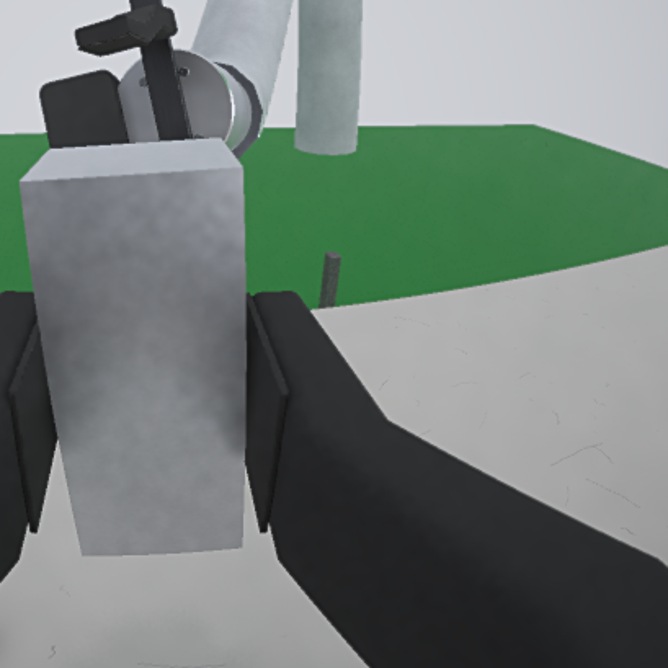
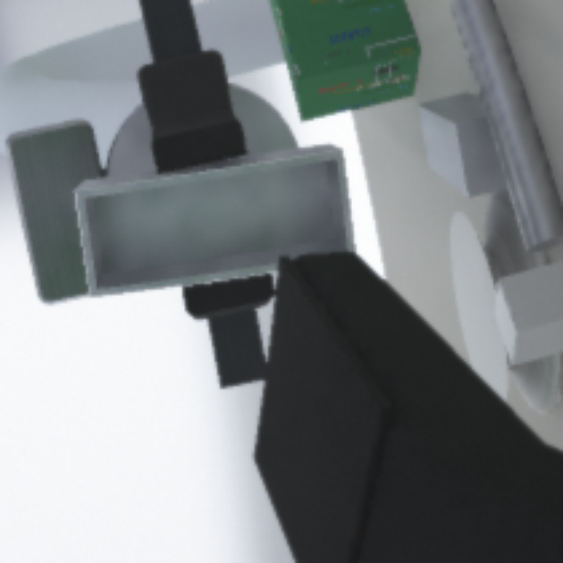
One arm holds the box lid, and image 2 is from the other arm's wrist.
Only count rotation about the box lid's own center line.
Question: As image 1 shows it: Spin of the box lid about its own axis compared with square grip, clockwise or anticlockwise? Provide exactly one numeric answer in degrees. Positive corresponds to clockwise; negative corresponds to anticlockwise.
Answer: -4
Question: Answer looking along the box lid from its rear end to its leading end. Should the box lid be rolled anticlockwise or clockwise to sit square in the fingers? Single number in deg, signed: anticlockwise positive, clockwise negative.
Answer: -4
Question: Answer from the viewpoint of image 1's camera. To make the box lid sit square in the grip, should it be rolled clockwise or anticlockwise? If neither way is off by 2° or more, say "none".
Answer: Clockwise
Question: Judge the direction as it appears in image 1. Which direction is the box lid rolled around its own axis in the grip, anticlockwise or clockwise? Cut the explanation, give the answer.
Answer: Anticlockwise
